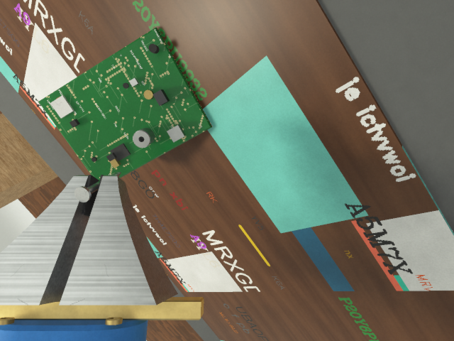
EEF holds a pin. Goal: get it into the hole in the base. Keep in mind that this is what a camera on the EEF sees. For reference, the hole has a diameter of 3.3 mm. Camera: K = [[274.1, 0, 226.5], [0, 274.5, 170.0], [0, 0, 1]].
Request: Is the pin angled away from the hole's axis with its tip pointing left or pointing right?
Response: Right
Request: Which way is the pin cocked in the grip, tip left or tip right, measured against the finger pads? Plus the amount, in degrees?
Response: 8 deg right
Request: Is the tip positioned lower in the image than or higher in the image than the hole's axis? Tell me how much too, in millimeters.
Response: 9.3 mm lower
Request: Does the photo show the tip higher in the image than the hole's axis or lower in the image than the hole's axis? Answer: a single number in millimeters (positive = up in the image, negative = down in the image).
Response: -9.3
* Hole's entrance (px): (141, 139)
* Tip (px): (120, 172)
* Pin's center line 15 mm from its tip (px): (102, 183)
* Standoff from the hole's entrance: 34.9 mm
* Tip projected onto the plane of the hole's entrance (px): (142, 154)
